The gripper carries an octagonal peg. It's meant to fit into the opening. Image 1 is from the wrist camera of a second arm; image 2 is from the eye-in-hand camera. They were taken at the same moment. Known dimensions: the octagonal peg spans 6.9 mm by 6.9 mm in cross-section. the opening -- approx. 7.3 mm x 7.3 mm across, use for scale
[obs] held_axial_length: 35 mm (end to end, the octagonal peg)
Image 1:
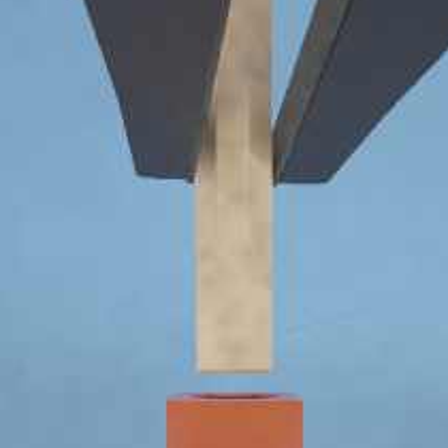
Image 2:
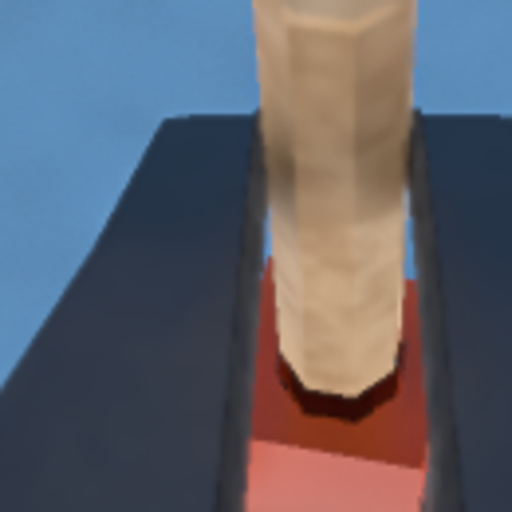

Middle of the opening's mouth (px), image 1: [234, 396]
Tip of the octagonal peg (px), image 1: [234, 372]
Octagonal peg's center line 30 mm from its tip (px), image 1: [232, 35]
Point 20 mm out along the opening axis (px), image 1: [234, 176]
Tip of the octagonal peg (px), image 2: [341, 339]
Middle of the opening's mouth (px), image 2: [341, 356]
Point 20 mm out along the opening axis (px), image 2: [341, 179]
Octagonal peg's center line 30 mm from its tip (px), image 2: [337, 30]
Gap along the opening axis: 2 mm
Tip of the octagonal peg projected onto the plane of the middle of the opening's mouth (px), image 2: [341, 356]
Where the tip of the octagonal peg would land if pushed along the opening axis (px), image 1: [234, 396]

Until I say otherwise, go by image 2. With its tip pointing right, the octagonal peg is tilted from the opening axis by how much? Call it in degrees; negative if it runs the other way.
0

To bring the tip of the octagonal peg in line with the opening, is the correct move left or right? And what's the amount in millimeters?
0 mm

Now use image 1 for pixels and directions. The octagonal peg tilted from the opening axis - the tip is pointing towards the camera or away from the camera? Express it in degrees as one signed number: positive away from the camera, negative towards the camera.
0

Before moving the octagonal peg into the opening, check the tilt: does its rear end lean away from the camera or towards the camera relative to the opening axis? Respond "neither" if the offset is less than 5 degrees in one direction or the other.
neither
